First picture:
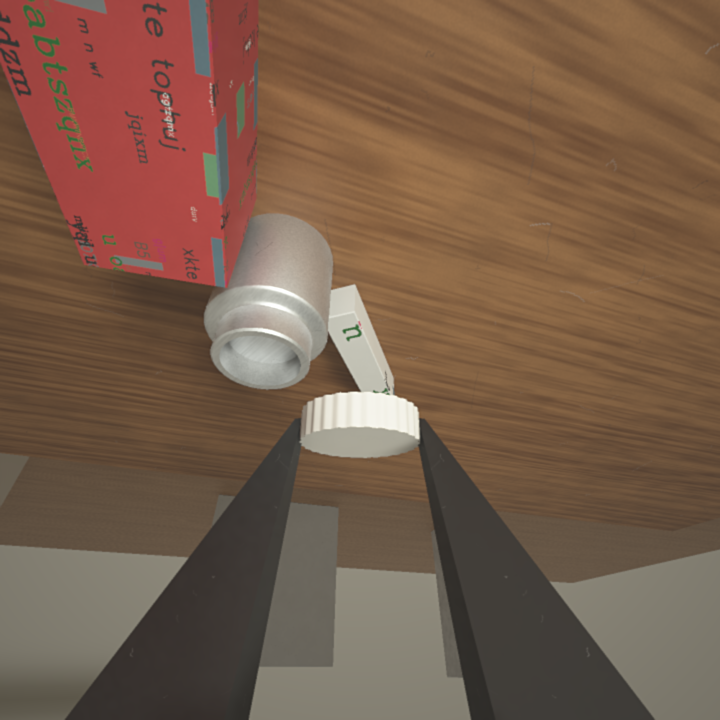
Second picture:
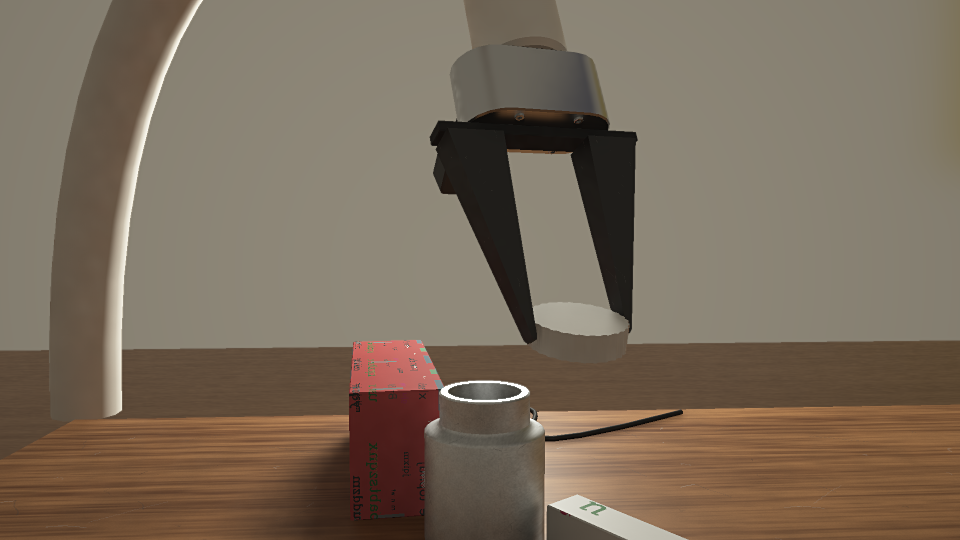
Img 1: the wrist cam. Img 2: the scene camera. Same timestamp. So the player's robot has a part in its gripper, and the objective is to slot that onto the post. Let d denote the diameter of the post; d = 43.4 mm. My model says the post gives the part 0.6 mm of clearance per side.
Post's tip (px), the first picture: (260, 362)
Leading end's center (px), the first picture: (360, 413)
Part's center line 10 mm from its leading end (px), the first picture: (359, 436)
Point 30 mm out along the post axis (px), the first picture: (248, 422)
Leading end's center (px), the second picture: (575, 343)
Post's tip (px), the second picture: (484, 390)
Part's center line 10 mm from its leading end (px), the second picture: (577, 324)
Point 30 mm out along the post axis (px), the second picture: (484, 328)
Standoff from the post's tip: 21 mm
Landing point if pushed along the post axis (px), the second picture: (574, 386)
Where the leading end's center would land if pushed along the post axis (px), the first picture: (360, 373)
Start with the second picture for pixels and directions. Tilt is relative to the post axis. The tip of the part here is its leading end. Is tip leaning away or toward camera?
away
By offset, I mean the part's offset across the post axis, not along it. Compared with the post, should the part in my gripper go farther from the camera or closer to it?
It should go closer to the camera.
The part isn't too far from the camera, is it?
Yes, it is.
